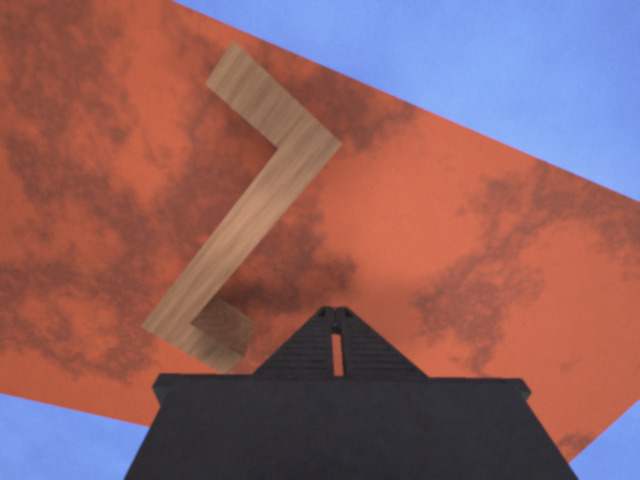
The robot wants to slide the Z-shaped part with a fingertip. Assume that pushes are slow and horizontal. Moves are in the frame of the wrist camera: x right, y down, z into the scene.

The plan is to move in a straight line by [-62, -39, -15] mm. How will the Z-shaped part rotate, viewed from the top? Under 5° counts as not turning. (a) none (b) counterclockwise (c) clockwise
c

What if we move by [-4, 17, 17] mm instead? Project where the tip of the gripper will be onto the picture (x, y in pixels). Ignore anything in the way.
[326, 331]

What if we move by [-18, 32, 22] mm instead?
[303, 353]

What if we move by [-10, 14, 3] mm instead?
[315, 335]

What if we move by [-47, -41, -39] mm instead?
[216, 229]

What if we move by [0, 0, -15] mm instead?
[336, 318]
